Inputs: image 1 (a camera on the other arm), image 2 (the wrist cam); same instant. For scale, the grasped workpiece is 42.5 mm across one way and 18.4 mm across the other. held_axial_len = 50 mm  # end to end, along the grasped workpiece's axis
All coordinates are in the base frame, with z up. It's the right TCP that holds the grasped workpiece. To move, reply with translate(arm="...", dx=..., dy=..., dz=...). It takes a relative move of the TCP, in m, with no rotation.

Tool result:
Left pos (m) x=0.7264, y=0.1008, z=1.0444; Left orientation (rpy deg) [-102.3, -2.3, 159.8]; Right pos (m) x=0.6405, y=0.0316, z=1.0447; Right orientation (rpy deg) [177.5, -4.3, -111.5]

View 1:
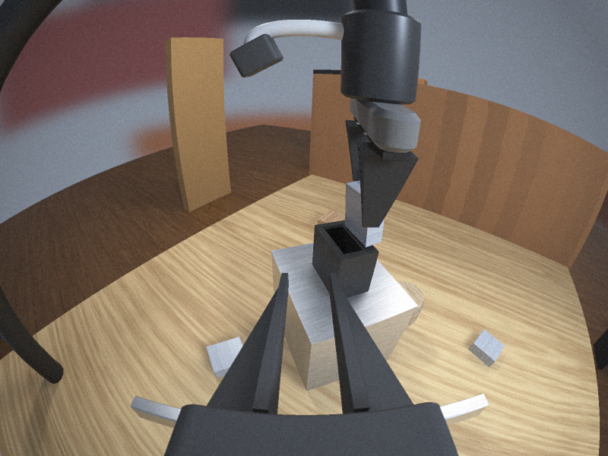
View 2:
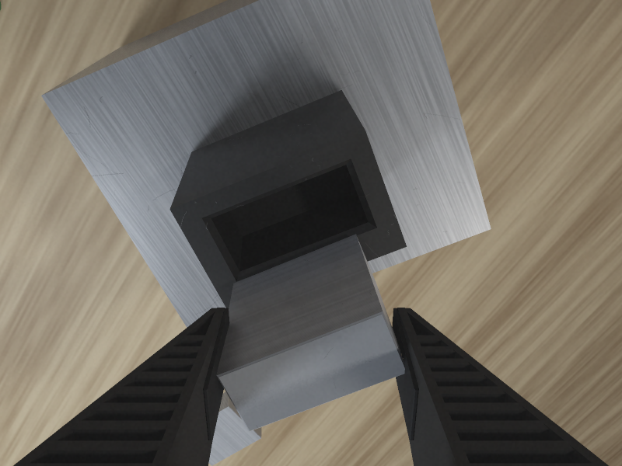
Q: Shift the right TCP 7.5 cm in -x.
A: translate(arm="right", dx=-0.0750, dy=0.0000, dz=0.0000)
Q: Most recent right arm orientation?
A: [177.5, -4.3, -111.5]
